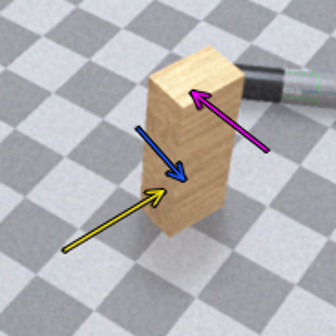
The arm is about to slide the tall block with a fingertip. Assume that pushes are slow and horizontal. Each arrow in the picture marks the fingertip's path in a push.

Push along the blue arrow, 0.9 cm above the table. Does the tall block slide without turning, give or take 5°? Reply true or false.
false
